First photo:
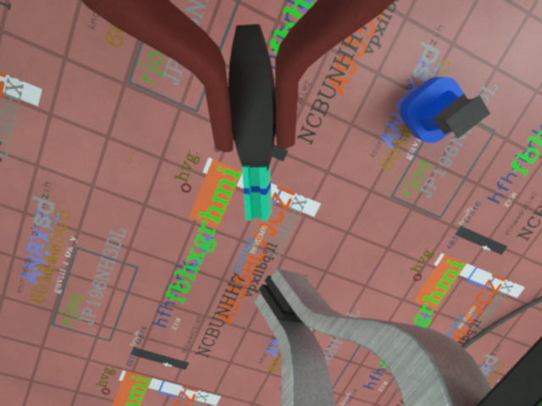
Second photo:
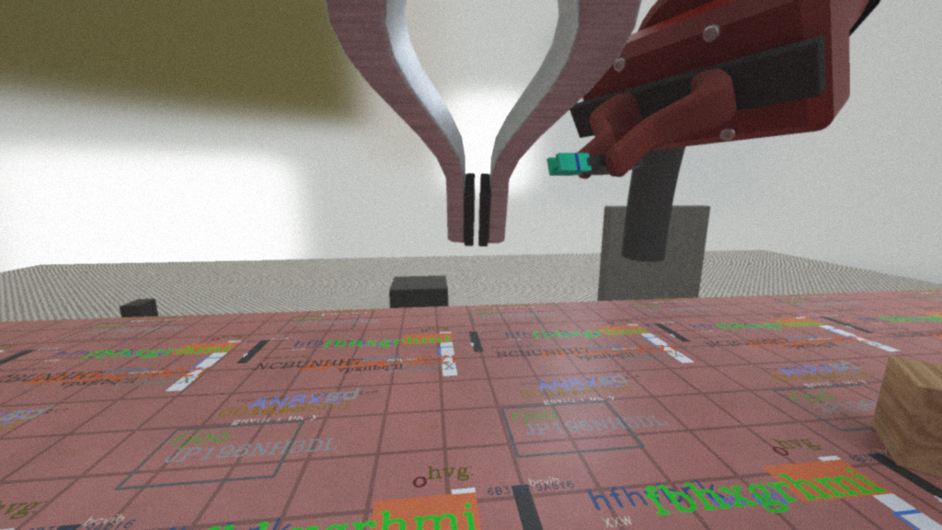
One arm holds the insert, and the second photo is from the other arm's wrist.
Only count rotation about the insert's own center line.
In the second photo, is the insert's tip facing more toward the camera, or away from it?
toward
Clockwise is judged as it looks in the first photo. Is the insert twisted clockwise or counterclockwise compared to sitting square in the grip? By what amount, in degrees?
clockwise, 14°
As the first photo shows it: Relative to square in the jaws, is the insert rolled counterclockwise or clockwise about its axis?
clockwise
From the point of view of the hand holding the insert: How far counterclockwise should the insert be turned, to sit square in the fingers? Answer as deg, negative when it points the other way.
14
